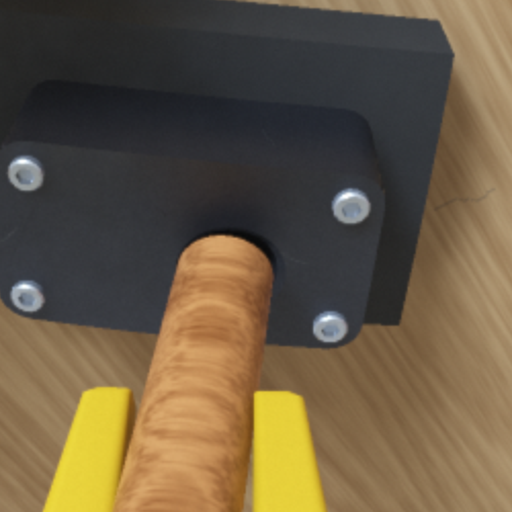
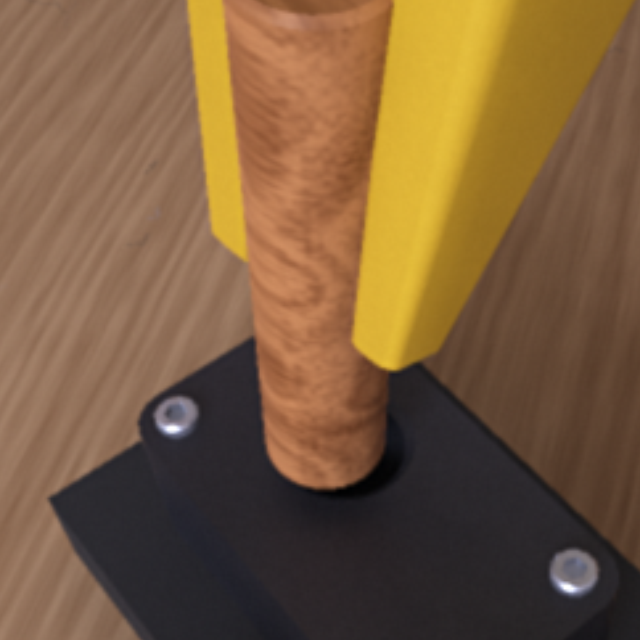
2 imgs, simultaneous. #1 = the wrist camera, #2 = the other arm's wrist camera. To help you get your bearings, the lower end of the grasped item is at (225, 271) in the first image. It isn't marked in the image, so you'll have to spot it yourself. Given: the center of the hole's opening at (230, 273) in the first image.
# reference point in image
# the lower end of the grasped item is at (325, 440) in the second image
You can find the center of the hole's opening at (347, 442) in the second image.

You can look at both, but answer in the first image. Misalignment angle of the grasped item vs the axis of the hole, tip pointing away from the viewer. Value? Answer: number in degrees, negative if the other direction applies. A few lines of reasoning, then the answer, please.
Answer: Tip at (225, 271)
30 mm back along its center line: (199, 404)
If it were straight, that would be at (217, 400)
The difference has a component of 6.2 px away from the viewer
At about 5.35 px/mm, that's 6.2 / 5.35 = 1.2 mm
Its rear end leans asin(1.2 / 30) = 2° that way, so its tip points toward the viewer
Answer: -2
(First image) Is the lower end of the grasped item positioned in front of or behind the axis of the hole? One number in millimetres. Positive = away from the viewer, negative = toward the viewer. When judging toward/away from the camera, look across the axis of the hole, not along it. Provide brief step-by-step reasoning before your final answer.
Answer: The first image: tip at (225, 271), hole at (230, 273)
The second image: tip at (325, 440), hole at (347, 442)
Let g be the gap along the axis, d the offset away from the first image's camera, and s the offset to the right in the first image
s ≈ -0.8 mm
In the first image it looks -0.2 mm out along the axis: 0.58 g + 0.81 d = -0.2
In the second image it looks -2.7 mm across the axis (right is positive): 0.84 d - 0.54 s = -2.7
Solving: g = 4.9 mm, d = -3.7 mm
Answer: -3.7
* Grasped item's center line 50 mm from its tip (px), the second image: (318, 148)
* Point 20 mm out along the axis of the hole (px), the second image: (334, 345)
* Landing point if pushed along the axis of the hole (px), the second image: (329, 461)
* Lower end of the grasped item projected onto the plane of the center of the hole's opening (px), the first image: (226, 254)
